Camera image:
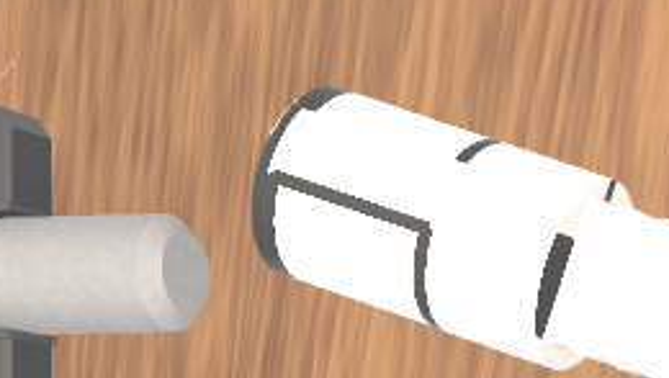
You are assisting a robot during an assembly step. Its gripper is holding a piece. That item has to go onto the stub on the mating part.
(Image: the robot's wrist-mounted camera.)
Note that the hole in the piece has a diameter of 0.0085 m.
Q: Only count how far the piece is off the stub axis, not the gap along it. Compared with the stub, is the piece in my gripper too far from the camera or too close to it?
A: It's too far from the camera.
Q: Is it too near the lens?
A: No
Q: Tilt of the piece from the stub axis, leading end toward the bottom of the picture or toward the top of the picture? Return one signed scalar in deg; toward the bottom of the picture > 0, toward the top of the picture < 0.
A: -19
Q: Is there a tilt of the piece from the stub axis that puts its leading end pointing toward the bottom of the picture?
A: no
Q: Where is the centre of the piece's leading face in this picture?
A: (307, 180)
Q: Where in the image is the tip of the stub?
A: (186, 272)
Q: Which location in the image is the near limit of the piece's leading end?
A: (251, 178)
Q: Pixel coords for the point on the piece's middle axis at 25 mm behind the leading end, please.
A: (632, 291)
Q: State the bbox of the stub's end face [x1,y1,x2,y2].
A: [161, 230, 209, 314]
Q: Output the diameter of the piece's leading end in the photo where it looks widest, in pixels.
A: 194 px
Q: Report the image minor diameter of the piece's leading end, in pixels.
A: 105 px
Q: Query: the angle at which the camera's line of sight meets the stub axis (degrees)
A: 58°
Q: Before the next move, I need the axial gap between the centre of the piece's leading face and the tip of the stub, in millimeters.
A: 6.2 mm
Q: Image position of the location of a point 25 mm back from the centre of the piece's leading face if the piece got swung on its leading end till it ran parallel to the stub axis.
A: (649, 170)
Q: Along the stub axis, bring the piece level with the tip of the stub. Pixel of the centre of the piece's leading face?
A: (225, 182)
